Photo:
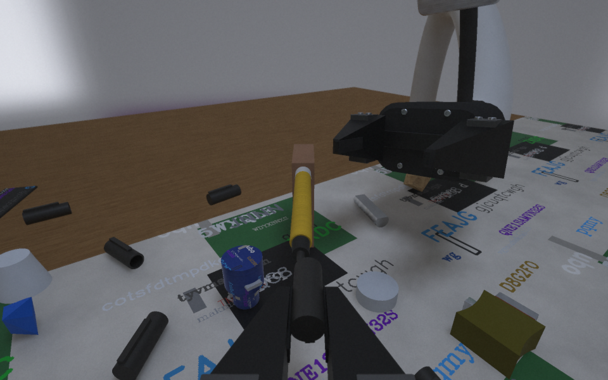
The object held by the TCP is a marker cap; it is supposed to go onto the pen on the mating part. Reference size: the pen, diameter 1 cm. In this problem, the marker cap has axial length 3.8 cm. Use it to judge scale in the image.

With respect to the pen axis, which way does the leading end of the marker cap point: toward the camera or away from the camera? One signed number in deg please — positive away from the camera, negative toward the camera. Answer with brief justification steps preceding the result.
If it were straight, the marker cap would be seen about 40° from end-on
It's seen about 37° from end-on
Its back end leans 40 - 37 = 3° toward the camera, so its leading end points away from the camera
=> 3
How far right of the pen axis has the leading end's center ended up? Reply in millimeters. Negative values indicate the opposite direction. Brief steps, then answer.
Leading end at (308, 268), pen at (300, 262)
Gap along the axis ≈ 0.7 mm
Pushed straight on, it lands at (308, 267)
Its miss has a component of 7.9 px right
Scale that way ≈ 2.0 px/mm
Offset = 7.9 / 2.0 = 4.0 mm
=> 4.0
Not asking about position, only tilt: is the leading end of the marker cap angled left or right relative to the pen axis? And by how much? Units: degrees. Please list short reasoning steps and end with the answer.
Leading end at (308, 268)
30 mm back along its center line: (307, 313)
If it were straight, that would be at (308, 316)
The difference has a component of 0.5 px left
At about 2.42 px/mm, that's 0.5 / 2.42 = 0.2 mm
Its back end leans asin(0.2 / 30) = 0° that way
=> 0°
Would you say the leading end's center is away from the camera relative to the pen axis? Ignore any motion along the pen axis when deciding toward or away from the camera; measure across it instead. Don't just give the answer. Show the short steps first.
Leading end at (308, 268), pen at (300, 262)
Gap along the axis ≈ 0.7 mm
Pushed straight on, it lands at (308, 267)
Its miss has a component of 4.5 px away from the camera
Scale that way ≈ 1.58 px/mm
Offset = 4.5 / 1.58 = 2.8 mm
=> Yes
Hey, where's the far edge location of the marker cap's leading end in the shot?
(307, 279)
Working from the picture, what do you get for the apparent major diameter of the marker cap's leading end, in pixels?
27
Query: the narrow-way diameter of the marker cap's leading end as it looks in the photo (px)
22
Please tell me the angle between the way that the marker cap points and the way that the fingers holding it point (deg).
8
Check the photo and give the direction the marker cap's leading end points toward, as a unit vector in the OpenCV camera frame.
[0.01, -0.39, 0.92]
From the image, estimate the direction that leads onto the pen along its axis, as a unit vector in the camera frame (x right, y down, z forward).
[0.00, -0.44, 0.90]
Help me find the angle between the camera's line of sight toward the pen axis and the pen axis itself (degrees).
39
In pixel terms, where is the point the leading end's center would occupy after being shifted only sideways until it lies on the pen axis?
(300, 263)
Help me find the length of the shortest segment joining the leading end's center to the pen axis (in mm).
4.9
